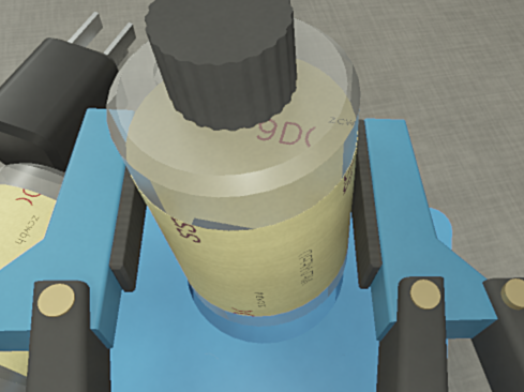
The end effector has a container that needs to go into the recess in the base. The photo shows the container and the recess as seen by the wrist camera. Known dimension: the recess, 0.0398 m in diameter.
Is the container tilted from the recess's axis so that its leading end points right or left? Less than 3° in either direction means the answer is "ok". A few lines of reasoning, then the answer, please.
Leading end at [267, 250]
50 mm back along its center line: [237, 103]
If it were straight, that would be at [273, 110]
The difference has a component of 36.0 px left
At about 6.62 px/mm, that's 36.0 / 6.62 = 5.4 mm
Its upper end leans asin(5.4 / 50) = 6° that way, so its leading end points right
So: Right
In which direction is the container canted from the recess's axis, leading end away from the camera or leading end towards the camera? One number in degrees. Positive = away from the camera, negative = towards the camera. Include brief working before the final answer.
If it were straight, the container would be seen about 25° from end-on
It's seen about 27° from end-on
Its upper end leans 27 - 25 = 2° away from the camera, so its leading end points towards the camera
So: -2
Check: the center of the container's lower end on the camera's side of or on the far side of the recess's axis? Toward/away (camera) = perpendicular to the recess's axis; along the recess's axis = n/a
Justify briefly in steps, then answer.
Leading end at [267, 250], recess at [266, 265]
Gap along the axis ≈ 13.2 mm
Pushed straight in, it lands at [266, 272]
Its miss has a component of 7.7 px towards the camera
Scale that way ≈ 3.66 px/mm
Offset = 7.7 / 3.66 = 2.1 mm
So: Camera's side
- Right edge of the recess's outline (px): [343, 266]
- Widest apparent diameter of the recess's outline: 157 px
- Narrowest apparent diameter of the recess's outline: 144 px
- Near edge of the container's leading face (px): [264, 320]
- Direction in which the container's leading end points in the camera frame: [-0.01, 0.56, 0.83]
